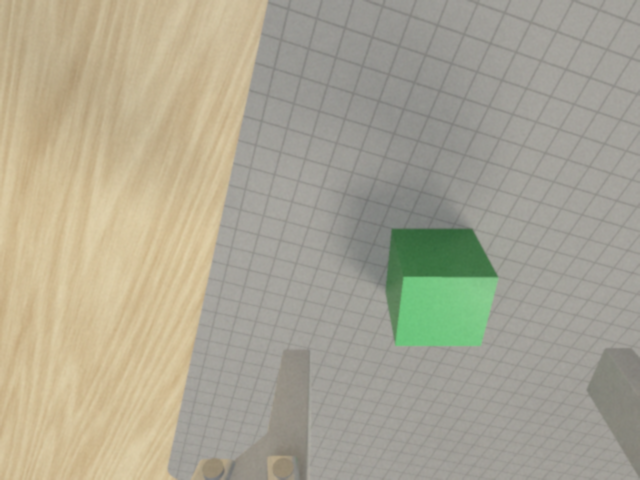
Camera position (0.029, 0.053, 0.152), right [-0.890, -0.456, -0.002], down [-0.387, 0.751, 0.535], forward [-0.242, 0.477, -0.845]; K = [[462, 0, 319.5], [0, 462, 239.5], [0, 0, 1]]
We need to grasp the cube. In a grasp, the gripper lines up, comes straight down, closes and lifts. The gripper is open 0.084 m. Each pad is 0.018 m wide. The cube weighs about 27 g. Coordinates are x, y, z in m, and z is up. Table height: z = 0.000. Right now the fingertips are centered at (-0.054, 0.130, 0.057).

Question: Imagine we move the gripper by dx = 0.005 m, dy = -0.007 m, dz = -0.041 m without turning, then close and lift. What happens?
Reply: It's held firmly, and lifts cleanly.
